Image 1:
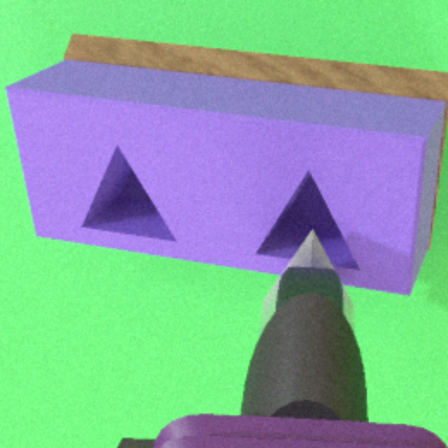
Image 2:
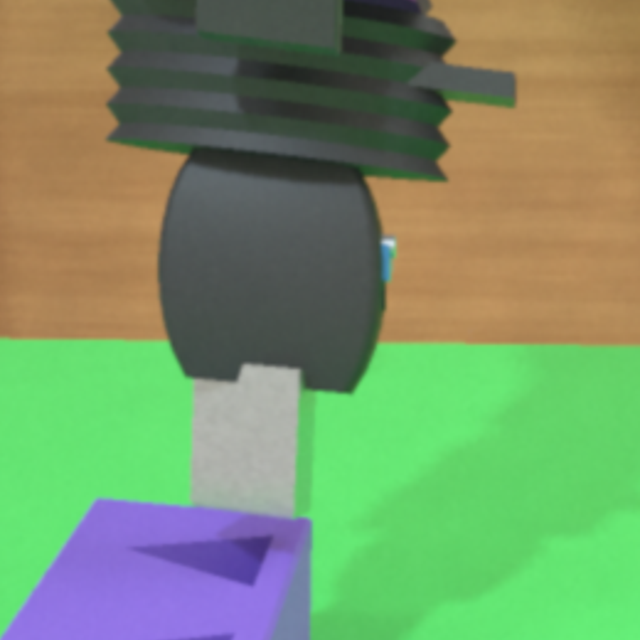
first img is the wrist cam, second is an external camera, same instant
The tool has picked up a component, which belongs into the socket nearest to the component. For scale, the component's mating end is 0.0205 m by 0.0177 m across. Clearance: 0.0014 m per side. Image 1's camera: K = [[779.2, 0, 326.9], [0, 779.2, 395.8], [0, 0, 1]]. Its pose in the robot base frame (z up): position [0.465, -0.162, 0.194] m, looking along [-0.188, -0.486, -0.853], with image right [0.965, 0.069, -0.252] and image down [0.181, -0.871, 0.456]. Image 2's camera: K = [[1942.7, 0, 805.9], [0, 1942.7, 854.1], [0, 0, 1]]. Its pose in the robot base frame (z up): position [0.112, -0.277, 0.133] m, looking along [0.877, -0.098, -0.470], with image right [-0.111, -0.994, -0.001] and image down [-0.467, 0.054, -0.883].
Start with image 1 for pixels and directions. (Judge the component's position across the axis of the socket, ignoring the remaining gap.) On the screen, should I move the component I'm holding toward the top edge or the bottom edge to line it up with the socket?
top

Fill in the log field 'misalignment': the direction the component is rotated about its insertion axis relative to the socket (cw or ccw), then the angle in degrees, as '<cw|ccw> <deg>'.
cw 2

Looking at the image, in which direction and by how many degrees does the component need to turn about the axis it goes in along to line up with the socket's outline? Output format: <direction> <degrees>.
counterclockwise 2

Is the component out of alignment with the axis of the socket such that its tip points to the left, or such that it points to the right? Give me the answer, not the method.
Left

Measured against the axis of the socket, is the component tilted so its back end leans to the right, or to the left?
Right
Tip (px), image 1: (309, 276)
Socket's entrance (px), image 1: (307, 232)
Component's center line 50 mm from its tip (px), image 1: (303, 415)
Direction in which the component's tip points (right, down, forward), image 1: [0.00, -0.60, 0.80]
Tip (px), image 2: (265, 512)
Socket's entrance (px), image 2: (217, 556)
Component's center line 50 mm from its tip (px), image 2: (277, 190)
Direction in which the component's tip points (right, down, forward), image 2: [-0.10, 0.97, 0.21]
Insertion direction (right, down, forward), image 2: [-0.13, 0.88, 0.45]
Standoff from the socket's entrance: 7.1 mm
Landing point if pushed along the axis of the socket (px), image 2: (264, 554)
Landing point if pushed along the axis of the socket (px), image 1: (318, 262)

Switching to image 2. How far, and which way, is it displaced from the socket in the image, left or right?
7.3 mm right

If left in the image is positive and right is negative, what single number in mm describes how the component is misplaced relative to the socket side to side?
-7.3 mm
